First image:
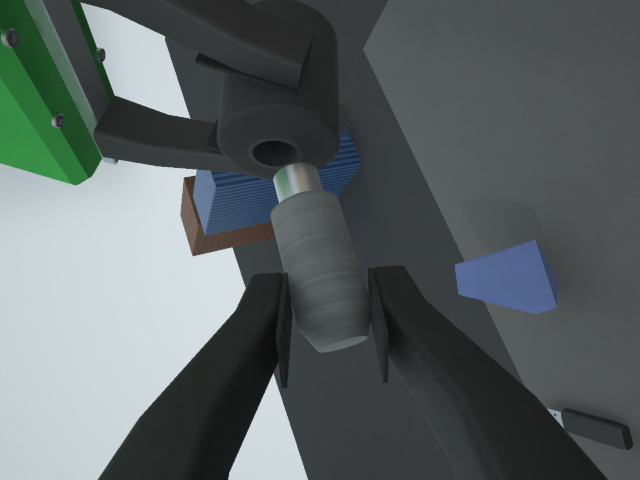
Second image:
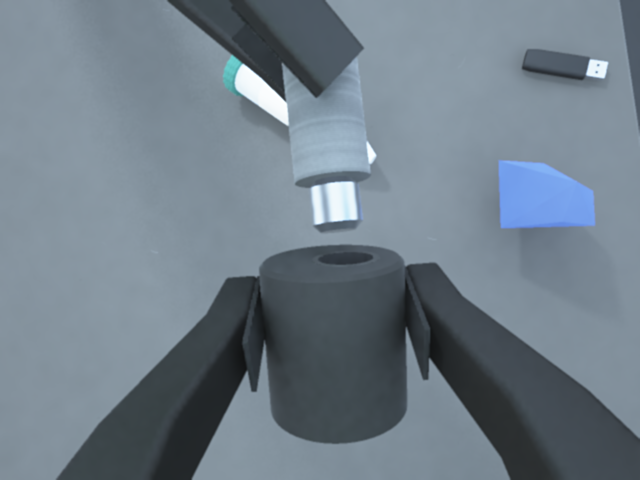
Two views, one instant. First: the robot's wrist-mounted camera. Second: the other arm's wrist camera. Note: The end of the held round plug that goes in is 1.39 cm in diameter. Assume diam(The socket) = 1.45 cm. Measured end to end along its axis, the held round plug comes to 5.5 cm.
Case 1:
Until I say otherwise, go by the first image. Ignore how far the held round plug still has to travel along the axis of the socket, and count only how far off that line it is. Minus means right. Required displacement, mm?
6 mm
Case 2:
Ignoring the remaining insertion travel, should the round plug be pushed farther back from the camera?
Yes.
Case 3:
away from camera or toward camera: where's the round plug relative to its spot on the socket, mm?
toward camera, 1 mm
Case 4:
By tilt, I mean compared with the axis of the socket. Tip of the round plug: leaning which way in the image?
Left
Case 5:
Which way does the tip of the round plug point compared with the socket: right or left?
Left
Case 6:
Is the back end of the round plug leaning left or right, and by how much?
Right, 14°
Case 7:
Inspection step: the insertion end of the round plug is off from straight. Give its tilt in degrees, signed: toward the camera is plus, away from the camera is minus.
-2°
